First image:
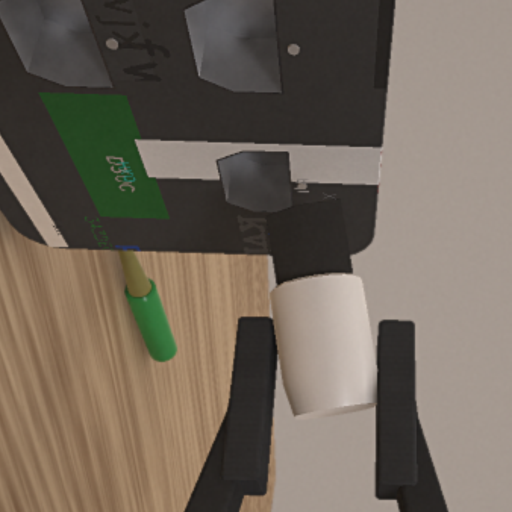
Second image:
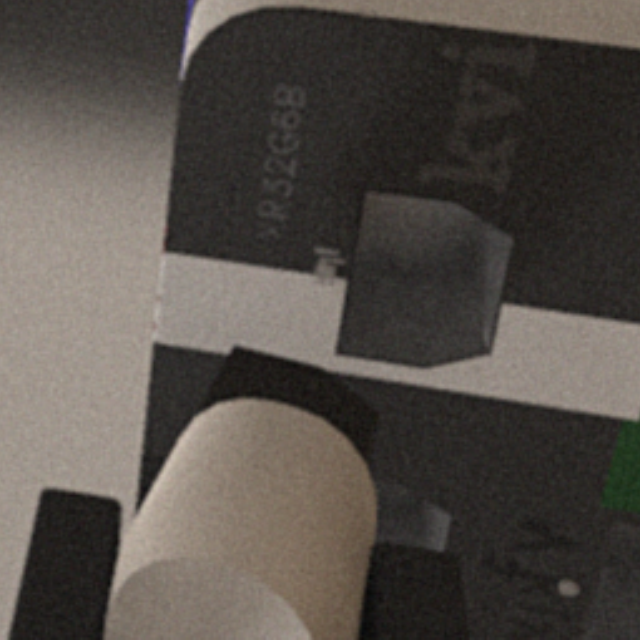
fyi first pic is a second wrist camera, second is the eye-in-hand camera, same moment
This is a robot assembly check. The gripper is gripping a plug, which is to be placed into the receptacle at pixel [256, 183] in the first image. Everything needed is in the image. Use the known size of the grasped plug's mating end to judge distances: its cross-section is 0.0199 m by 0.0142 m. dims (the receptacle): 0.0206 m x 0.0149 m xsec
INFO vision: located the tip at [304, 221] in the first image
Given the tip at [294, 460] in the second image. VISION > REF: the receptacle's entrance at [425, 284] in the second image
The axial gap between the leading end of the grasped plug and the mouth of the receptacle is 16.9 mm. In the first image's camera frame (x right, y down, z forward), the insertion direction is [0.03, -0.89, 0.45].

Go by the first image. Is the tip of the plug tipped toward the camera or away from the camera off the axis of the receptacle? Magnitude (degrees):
15° toward
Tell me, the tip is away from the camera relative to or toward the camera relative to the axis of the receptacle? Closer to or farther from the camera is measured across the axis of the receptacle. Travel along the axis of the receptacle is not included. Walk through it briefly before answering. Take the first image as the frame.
The first image: tip at [304, 221], receptacle at [256, 183]
The second image: tip at [294, 460], receptacle at [425, 284]
Let g be the gap along the axis, d the offset away from the first image's camera, and s the offset to the right in the first image
s ≈ 10.8 mm
In the first image it looks 6.1 mm out along the axis: 0.79 g + 0.61 d - 0.03 s = 6.1
In the second image it looks 15.5 mm out along the axis: 0.61 g - 0.74 d - 0.3 s = 15.5
Solving: g = 16.9 mm, d = -11.4 mm
Answer: Toward
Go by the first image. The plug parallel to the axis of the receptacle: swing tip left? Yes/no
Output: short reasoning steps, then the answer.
Tip at [304, 221]
30 mm back along its center line: [329, 370]
If it were straight, that would be at [295, 359]
The difference has a component of 37.5 px right
At about 5.4 px/mm, that's 37.5 / 5.4 = 6.9 mm
Its back end leans asin(6.9 / 30) = 13° that way, so its tip points left
Answer: No
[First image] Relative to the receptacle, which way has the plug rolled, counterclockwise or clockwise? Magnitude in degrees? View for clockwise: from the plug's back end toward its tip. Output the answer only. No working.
1° counterclockwise
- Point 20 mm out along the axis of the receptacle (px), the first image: [247, 260]
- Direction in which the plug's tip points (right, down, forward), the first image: [-0.16, -0.97, 0.17]
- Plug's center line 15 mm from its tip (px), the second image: [265, 540]
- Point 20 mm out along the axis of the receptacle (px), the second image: [443, 424]
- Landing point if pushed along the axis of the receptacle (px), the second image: [295, 342]
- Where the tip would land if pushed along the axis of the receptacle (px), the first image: [309, 155]
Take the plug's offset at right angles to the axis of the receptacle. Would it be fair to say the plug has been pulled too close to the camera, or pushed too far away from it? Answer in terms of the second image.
pushed
